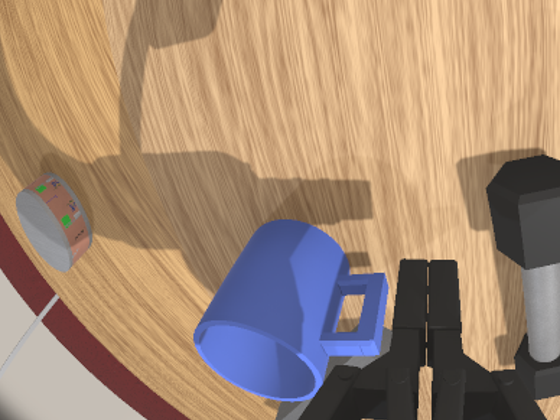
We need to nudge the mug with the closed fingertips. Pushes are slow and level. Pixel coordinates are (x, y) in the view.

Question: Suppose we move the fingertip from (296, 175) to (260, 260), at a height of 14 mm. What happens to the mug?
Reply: It slides, and turns counterclockwise by about 35° (seen from above).
